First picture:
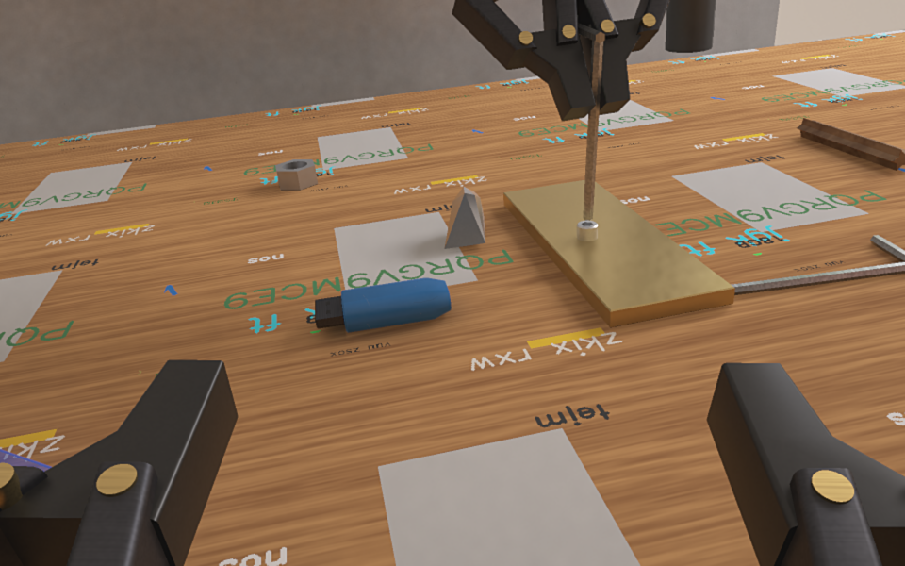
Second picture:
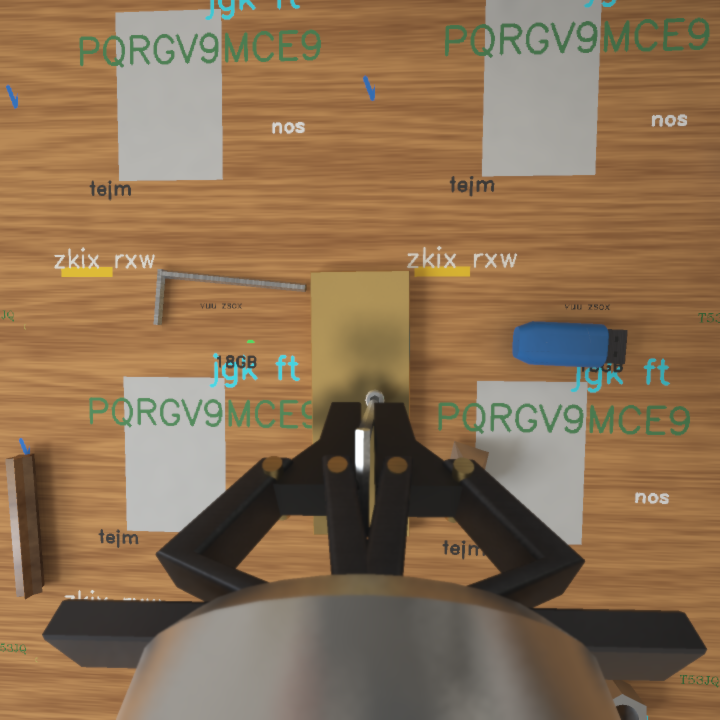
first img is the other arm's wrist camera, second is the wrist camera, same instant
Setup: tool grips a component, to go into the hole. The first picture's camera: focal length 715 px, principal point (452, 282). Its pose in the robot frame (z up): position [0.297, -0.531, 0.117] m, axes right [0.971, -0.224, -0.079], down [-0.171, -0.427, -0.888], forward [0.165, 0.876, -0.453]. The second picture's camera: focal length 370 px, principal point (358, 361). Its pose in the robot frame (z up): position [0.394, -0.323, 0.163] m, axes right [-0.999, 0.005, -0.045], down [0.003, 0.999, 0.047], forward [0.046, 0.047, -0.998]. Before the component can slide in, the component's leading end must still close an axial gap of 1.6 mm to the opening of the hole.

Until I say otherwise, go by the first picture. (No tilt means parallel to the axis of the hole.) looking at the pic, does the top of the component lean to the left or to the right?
right
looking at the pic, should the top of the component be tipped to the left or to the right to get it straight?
left
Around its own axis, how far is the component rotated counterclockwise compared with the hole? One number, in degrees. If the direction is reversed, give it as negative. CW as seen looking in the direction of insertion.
-0.4
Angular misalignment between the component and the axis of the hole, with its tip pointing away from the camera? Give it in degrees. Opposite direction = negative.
1.2
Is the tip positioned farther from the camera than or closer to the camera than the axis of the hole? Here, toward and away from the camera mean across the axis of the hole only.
Farther
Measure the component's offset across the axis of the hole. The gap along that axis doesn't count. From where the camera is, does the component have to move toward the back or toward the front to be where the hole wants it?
front
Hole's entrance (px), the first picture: (587, 223)
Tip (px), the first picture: (587, 218)
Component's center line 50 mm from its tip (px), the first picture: (595, 82)
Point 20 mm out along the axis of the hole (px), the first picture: (587, 172)
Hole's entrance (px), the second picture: (375, 400)
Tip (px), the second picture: (373, 403)
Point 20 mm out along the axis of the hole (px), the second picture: (374, 409)
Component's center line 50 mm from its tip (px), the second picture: (366, 425)
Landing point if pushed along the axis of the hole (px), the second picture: (373, 402)
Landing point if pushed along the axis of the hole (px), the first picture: (587, 222)
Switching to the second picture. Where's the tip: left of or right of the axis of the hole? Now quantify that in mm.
Left, 0.6 mm
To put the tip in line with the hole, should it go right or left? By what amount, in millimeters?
Right, 0.6 mm
